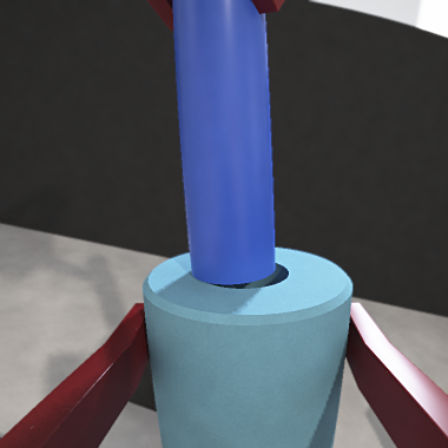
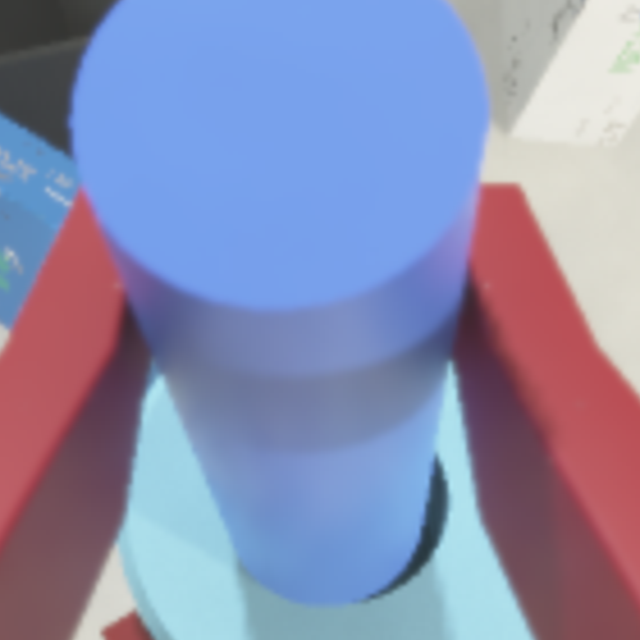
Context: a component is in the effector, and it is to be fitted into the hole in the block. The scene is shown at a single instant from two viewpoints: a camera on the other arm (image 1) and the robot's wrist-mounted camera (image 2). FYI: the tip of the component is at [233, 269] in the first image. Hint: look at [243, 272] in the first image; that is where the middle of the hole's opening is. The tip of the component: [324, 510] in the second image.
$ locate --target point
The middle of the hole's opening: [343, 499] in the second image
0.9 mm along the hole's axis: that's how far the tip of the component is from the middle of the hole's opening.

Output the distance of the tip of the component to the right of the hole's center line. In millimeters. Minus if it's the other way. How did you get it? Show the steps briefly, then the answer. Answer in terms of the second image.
Tip at [324, 510], hole at [343, 499]
Gap along the axis ≈ 0.9 mm
Pushed straight in, it lands at [324, 512]
Its miss has a component of 18.7 px to the left
Scale that way ≈ 8.1 px/mm
Offset = 18.7 / 8.1 = 2.3 mm
Final answer: -2.3
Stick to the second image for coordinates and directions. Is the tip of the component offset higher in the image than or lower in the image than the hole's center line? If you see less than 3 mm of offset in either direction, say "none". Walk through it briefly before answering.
Tip at [324, 510], hole at [343, 499]
Gap along the axis ≈ 0.9 mm
Pushed straight in, it lands at [324, 512]
Its miss has a component of 12.7 px toward the bottom of the picture
Scale that way ≈ 7.81 px/mm
Offset = 12.7 / 7.81 = 1.6 mm
Final answer: none
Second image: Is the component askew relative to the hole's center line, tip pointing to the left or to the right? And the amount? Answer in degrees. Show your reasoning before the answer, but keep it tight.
Tip at [324, 510]
50 mm back along its center line: [312, 405]
If it were straight, that would be at [331, 388]
The difference has a component of 18.5 px to the left
At about 10.6 px/mm, that's 18.5 / 10.6 = 1.7 mm
Its rear end leans asin(1.7 / 50) = 2° that way, so its tip points to the right
Final answer: right, 2°
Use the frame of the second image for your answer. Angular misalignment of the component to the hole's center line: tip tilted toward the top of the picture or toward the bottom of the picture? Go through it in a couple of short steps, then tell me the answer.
Tip at [324, 510]
50 mm back along its center line: [312, 405]
If it were straight, that would be at [331, 388]
The difference has a component of 17.4 px toward the bottom of the picture
At about 10.08 px/mm, that's 17.4 / 10.08 = 1.7 mm
Its rear end leans asin(1.7 / 50) = 2° that way, so its tip points toward the top of the picture
Final answer: up
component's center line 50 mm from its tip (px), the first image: [223, 90]
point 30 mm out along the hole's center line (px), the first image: [243, 167]
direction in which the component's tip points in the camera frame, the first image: [0.05, 0.93, 0.36]
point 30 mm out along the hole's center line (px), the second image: [349, 432]
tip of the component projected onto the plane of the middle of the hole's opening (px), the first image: [233, 272]
